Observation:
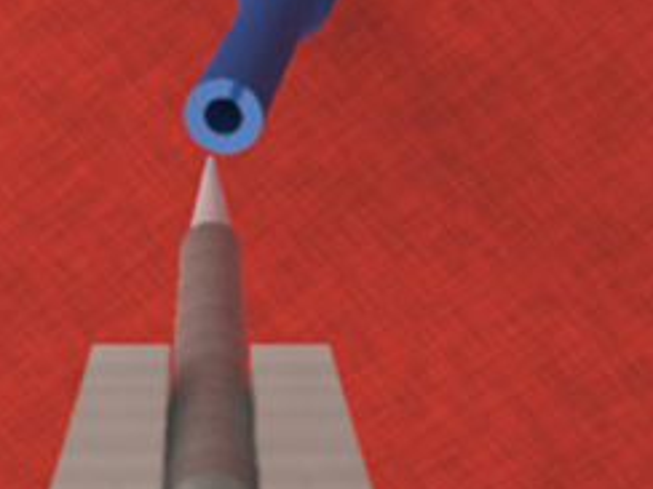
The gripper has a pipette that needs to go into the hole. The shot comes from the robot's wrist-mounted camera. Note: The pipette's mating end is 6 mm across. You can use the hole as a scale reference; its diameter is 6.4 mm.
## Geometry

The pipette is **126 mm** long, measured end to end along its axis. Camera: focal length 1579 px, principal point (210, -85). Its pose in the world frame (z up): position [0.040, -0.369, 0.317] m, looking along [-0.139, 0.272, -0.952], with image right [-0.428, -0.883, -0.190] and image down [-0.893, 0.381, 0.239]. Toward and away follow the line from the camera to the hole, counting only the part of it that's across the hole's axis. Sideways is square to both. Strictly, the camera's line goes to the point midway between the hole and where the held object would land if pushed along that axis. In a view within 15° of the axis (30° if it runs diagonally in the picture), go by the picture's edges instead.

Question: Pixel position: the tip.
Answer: (210, 160)
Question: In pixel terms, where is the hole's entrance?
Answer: (223, 116)
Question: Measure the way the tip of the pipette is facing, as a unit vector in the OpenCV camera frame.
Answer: [0.00, -0.06, 1.00]
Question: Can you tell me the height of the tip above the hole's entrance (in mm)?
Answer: 9.7
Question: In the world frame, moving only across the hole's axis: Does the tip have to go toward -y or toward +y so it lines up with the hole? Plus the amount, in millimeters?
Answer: 1.6 mm -y
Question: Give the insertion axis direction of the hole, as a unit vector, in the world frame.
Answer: [0.00, 0.00, -1.00]
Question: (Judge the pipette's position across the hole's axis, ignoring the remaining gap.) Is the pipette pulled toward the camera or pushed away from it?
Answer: pushed
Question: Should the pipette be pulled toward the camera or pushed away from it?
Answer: pulled
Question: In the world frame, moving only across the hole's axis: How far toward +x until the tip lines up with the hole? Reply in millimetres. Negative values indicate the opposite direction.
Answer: 3.1
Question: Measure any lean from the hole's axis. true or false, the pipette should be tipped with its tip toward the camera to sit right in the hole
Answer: true
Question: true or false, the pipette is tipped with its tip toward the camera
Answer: false
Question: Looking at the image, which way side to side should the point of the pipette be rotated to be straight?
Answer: Right
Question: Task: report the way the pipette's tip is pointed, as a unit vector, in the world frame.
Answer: [-0.09, 0.25, -0.96]
